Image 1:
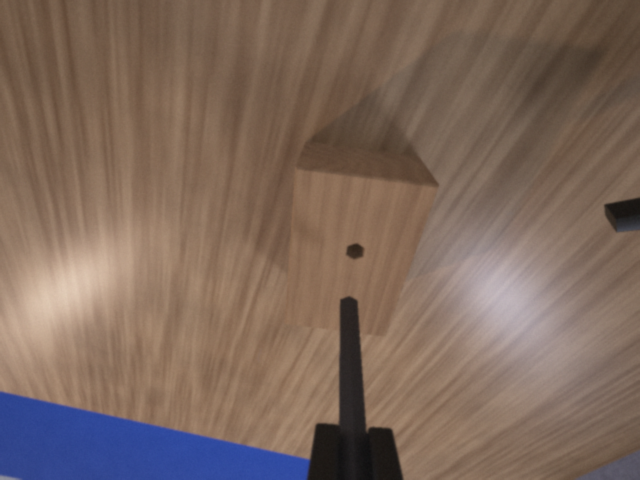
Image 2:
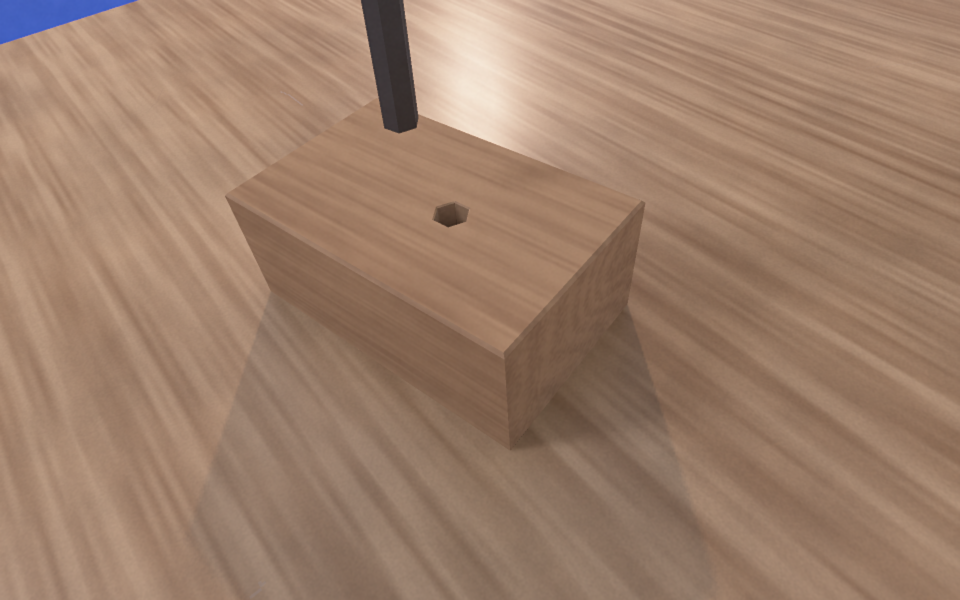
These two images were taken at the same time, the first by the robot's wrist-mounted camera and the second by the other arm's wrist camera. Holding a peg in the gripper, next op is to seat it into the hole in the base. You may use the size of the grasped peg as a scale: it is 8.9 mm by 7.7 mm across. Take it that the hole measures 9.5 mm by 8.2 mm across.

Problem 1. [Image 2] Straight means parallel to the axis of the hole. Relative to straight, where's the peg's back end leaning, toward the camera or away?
It's leaning toward the camera.

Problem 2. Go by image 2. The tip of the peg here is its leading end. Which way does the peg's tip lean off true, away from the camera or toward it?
Away

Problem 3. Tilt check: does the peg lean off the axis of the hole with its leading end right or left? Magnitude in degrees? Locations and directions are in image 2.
1 degree left

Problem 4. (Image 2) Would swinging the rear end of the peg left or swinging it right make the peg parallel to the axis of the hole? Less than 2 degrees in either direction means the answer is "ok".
ok

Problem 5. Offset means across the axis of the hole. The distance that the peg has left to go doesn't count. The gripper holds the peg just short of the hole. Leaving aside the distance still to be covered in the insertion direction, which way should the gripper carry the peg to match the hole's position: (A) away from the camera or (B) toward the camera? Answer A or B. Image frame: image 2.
B
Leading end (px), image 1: (348,303)
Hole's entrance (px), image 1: (355,251)
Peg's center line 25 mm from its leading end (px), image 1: (349,351)
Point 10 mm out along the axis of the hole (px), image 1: (356,264)
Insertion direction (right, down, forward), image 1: [0.07, -0.54, 0.84]
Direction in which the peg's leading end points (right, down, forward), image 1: [0.06, -0.51, 0.86]
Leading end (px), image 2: (401,122)
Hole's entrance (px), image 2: (451,213)
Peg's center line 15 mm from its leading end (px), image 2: (392,62)
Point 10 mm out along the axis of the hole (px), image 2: (447,181)
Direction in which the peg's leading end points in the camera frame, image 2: [0.04, 0.65, 0.76]
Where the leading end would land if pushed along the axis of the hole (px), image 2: (414,192)
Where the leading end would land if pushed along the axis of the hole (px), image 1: (347,273)

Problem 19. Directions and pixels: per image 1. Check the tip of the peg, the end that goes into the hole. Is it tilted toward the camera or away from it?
Away from it
